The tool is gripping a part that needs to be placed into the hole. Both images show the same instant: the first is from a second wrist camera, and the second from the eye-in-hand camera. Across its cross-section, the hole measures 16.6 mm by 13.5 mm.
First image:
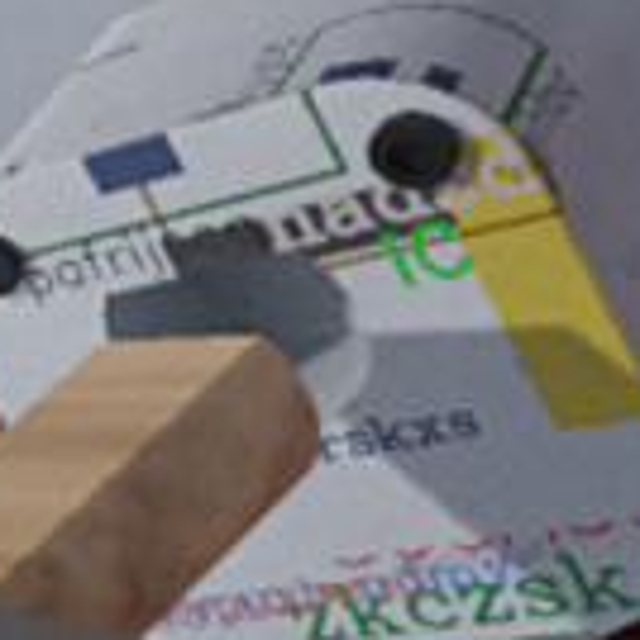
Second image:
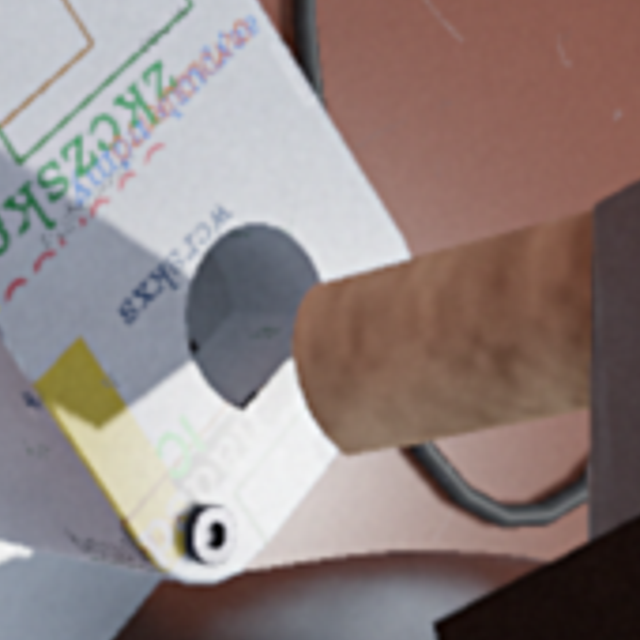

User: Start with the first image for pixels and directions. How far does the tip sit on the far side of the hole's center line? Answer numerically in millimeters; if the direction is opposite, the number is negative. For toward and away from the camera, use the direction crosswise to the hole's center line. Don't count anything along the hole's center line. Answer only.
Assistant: -4
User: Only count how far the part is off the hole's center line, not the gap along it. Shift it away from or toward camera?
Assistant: Away
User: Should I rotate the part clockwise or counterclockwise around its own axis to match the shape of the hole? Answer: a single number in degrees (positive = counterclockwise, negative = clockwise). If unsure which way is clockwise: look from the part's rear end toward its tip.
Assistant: 1
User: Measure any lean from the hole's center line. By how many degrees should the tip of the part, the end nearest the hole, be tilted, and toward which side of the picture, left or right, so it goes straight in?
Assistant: 11° to the left
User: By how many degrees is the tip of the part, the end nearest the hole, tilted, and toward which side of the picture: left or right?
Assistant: 11° to the right
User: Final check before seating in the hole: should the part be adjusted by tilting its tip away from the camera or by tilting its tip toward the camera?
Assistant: It should be adjusted by tilting its tip 14° away from the camera.
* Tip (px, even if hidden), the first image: (212, 389)
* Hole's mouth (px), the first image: (232, 336)
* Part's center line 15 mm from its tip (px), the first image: (67, 525)
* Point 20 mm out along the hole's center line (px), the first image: (133, 493)
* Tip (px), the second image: (341, 369)
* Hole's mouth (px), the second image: (258, 316)
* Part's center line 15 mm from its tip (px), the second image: (493, 334)
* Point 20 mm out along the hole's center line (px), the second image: (414, 318)
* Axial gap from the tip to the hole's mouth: 13 mm
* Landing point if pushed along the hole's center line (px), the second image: (247, 365)
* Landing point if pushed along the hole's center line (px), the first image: (271, 294)
